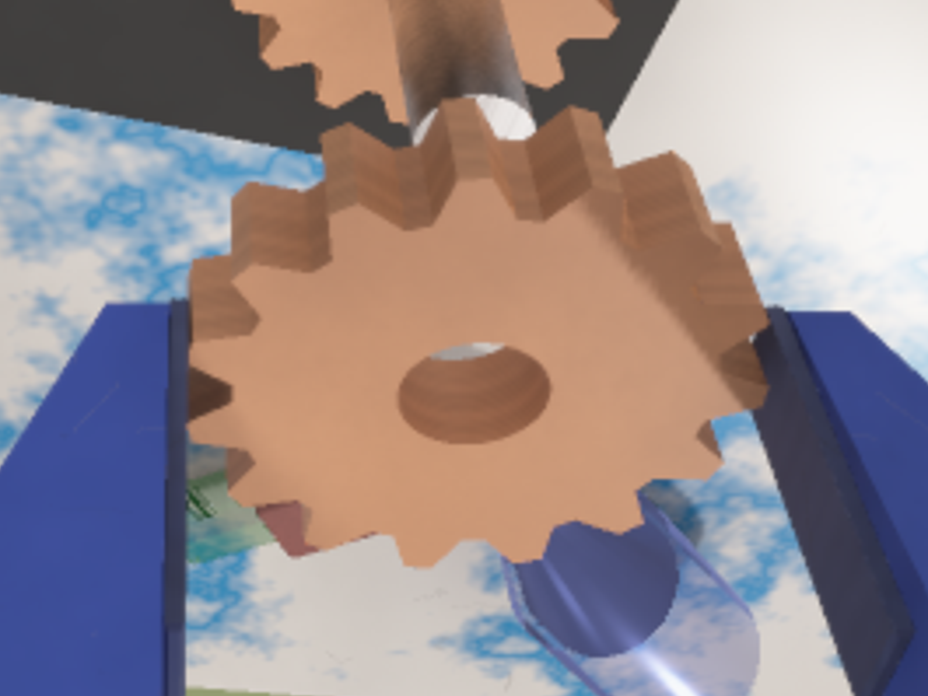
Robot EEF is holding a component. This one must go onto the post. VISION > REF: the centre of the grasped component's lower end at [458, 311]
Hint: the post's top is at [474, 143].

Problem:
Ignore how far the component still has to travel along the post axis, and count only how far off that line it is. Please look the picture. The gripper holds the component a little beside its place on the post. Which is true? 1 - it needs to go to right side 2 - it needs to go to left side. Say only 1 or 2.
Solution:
1
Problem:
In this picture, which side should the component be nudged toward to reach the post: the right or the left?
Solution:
It should be nudged toward the right.
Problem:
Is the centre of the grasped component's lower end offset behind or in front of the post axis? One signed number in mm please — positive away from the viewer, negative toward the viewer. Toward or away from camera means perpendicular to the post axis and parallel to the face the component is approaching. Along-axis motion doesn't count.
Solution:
-1.5
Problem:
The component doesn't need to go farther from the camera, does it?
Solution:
Yes, it does.
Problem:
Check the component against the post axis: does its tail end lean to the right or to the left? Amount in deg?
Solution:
0°
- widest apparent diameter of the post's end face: 124 px
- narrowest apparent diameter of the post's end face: 92 px
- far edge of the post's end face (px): [482, 187]
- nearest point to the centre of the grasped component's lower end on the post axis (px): [511, 314]
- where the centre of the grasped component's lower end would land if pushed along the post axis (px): [427, 139]
